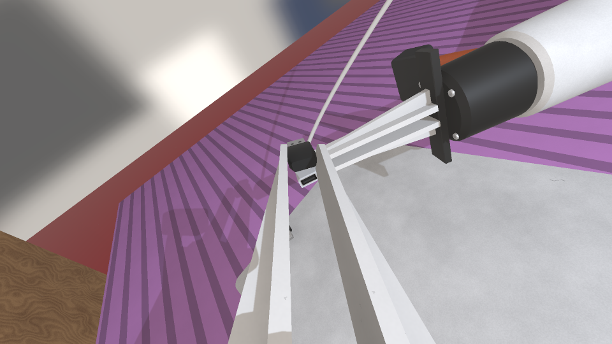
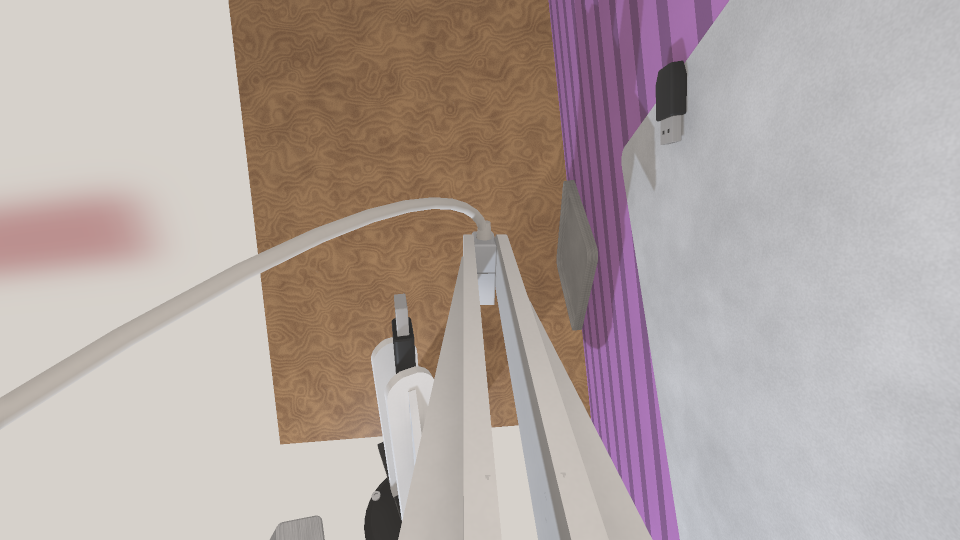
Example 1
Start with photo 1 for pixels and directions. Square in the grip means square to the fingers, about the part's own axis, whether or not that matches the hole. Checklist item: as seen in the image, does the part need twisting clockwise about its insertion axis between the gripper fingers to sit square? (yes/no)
Yes

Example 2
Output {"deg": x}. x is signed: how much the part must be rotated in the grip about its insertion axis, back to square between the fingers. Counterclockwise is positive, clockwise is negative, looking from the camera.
{"deg": -14}

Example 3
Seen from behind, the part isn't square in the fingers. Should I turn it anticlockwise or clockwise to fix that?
clockwise

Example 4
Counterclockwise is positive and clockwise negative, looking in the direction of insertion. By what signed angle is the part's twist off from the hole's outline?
-12°

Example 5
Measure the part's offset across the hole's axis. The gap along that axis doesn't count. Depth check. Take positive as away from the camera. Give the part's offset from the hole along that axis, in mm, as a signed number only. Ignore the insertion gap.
-31.8

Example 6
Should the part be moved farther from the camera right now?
Yes
